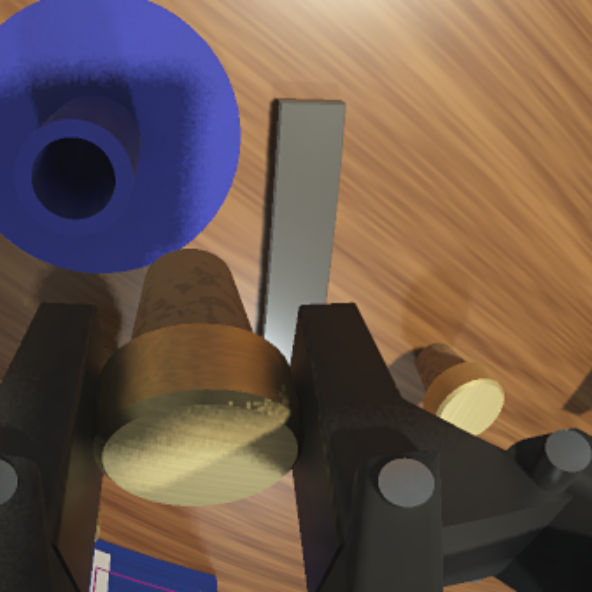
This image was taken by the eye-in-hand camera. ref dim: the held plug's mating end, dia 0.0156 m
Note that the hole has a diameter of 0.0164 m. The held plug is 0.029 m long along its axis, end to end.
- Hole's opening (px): [72, 179]
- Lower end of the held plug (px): [188, 283]
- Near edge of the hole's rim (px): [81, 138]
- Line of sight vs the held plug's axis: 40°
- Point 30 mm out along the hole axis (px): [39, 238]
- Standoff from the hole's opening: 34 mm
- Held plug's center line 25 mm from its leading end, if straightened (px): [195, 392]
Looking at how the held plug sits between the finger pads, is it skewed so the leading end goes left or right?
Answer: Left
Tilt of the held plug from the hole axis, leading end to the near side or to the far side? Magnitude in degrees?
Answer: Near side, 13°
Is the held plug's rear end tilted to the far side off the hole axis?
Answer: Yes
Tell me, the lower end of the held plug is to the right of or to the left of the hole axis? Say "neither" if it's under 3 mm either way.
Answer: Right
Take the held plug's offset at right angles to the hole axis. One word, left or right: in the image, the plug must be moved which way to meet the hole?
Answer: left
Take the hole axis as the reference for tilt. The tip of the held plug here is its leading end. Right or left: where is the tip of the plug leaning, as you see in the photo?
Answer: left
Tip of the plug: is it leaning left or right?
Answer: Left.
